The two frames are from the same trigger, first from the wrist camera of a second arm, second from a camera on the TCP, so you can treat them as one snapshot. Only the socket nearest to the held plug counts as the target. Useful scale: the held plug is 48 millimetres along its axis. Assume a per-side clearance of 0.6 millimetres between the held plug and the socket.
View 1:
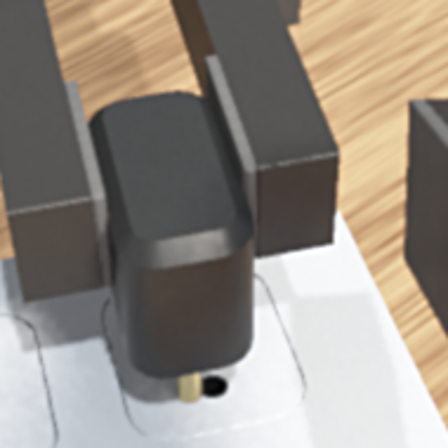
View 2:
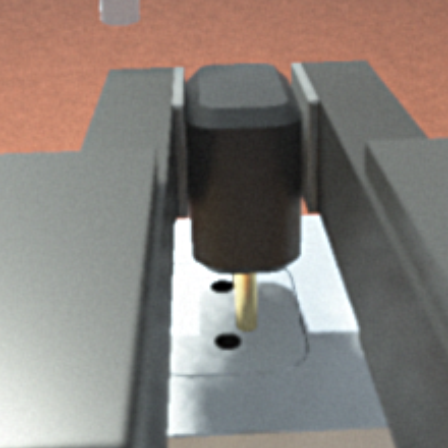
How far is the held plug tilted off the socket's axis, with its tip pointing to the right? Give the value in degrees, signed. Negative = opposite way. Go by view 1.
-1

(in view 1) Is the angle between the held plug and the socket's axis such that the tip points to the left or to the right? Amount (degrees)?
1° left

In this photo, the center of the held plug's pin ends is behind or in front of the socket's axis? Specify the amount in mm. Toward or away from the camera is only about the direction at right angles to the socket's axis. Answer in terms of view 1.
1.7 mm in front

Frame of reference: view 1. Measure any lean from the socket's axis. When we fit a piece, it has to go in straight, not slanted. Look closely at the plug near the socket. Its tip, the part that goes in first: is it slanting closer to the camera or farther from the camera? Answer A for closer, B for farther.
B

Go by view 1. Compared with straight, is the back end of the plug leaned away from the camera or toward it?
Toward the camera

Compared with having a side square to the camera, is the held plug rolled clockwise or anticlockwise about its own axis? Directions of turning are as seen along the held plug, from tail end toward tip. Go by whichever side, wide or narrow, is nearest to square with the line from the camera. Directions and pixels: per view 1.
Anticlockwise

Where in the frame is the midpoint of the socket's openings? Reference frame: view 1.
[199, 348]

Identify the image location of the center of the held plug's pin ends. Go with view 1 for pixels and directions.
[178, 352]

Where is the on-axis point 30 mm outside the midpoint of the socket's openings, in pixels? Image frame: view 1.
[189, 223]

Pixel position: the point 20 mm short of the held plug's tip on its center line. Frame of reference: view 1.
[174, 279]

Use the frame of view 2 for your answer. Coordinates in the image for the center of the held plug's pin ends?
[244, 303]

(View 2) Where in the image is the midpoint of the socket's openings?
[224, 312]

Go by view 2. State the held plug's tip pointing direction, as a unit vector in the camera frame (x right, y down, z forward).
[0.03, 0.94, 0.34]

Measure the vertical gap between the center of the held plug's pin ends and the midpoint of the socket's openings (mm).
1.3

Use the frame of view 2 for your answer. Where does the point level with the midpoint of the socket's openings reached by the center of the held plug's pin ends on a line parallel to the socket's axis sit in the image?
[244, 308]

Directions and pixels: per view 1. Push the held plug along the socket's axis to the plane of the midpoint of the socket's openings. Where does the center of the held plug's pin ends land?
[179, 357]
